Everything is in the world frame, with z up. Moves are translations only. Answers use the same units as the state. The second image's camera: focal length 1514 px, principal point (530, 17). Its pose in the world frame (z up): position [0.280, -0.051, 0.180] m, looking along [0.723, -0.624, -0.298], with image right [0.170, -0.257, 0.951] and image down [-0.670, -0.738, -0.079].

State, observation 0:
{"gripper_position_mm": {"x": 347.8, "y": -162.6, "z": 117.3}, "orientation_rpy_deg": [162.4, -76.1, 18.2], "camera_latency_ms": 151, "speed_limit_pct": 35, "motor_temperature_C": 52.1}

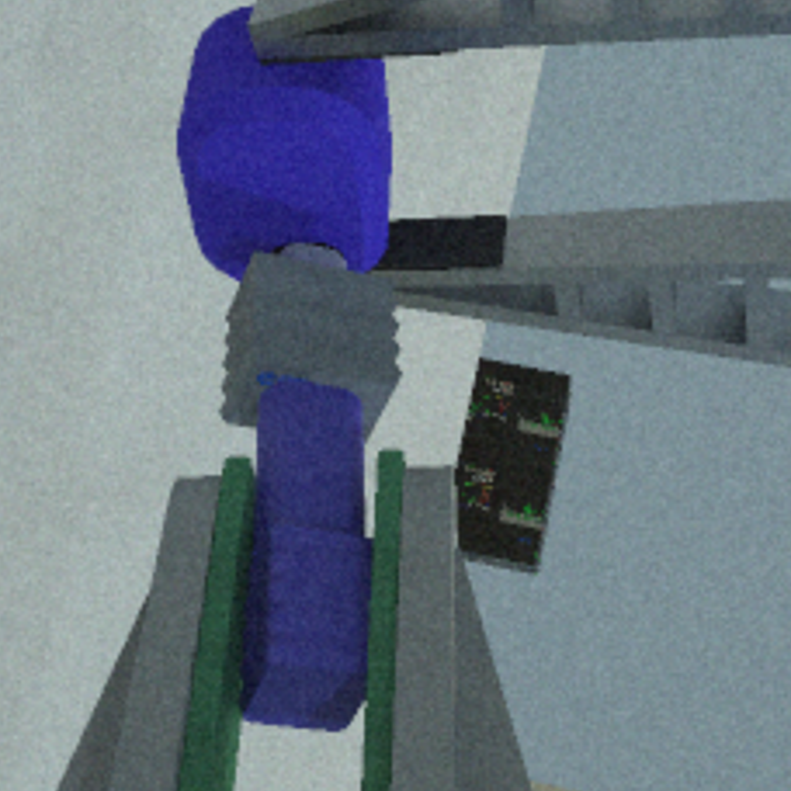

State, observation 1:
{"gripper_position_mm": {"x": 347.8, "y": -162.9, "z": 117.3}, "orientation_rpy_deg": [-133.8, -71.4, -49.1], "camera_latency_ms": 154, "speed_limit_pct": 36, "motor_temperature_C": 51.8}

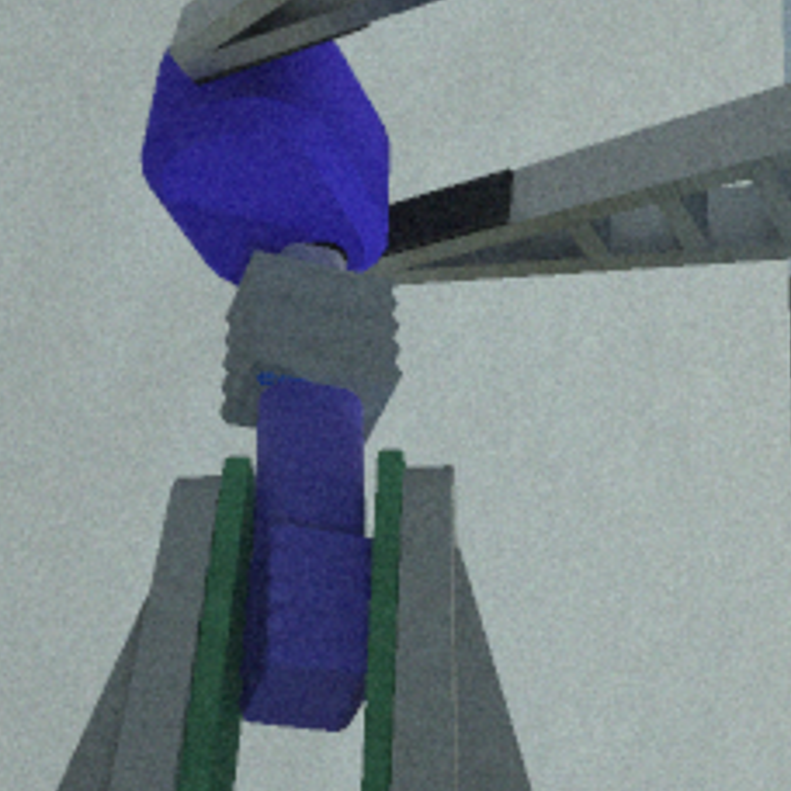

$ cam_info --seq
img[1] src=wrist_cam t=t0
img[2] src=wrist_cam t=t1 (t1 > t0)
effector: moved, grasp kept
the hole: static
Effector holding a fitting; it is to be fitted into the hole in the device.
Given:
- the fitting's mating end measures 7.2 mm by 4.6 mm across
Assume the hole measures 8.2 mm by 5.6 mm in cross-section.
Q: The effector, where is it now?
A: {"x": 347.8, "y": -162.9, "z": 117.3}
